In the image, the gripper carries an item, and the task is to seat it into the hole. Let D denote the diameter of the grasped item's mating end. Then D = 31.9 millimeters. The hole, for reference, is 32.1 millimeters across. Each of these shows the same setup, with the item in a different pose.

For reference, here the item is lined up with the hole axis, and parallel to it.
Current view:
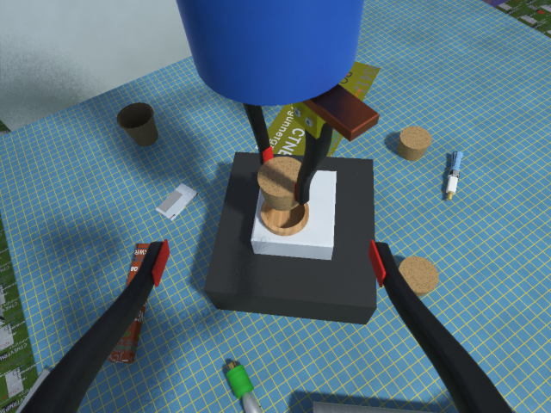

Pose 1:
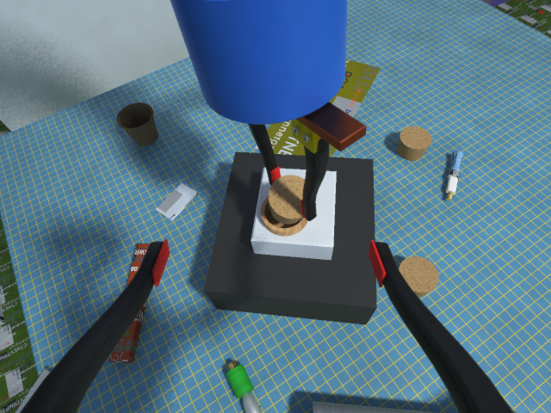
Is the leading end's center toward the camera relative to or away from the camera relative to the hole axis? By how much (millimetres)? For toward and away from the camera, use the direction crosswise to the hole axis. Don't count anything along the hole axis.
Away, 0.6 mm
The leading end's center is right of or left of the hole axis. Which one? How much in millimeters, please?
Right, 2.6 mm
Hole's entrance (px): (284, 210)
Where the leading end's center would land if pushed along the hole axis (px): (287, 209)
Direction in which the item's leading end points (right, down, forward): [-0.09, 0.32, 0.94]
